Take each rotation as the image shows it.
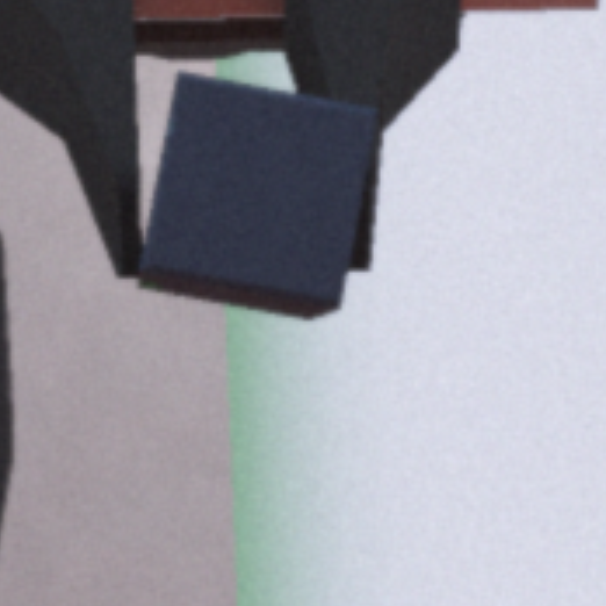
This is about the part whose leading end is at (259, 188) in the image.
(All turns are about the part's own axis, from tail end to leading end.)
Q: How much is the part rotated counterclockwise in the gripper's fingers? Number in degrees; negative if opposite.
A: -12
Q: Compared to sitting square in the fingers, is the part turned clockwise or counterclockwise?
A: clockwise
